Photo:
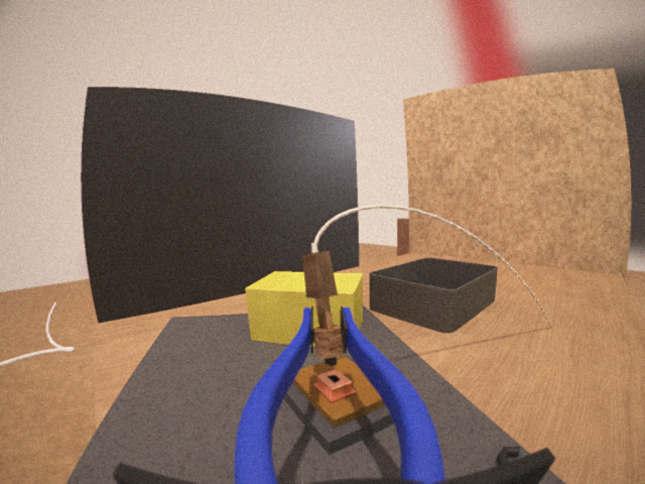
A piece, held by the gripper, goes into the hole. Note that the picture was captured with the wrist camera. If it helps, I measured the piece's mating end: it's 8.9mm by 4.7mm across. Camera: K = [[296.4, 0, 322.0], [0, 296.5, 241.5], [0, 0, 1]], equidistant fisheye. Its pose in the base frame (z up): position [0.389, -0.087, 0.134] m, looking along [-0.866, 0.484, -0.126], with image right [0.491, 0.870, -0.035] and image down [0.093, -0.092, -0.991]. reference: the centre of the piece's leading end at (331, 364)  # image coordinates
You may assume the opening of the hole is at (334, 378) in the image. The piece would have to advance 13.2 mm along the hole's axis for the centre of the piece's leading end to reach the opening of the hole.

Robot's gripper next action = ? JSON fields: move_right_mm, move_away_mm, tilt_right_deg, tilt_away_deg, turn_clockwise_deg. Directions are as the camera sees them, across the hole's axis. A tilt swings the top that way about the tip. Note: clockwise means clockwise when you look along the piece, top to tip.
{"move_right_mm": 1.2, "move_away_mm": 3.7, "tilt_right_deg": 7, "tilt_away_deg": -12, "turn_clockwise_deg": 1}
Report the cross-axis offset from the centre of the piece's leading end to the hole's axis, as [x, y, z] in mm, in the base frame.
[-2.6, 3.0, 0.0]
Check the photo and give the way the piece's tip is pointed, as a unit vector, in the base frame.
[0.23, 0.00, -0.97]
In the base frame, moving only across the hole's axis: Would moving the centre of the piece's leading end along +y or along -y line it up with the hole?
+y
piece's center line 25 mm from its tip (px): (325, 324)
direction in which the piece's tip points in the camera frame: [0.15, 0.99, -0.08]
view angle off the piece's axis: 71.2 degrees
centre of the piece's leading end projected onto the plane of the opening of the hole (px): (332, 381)
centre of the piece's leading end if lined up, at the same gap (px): (333, 360)
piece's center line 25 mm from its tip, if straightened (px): (330, 326)
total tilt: 13.6 degrees
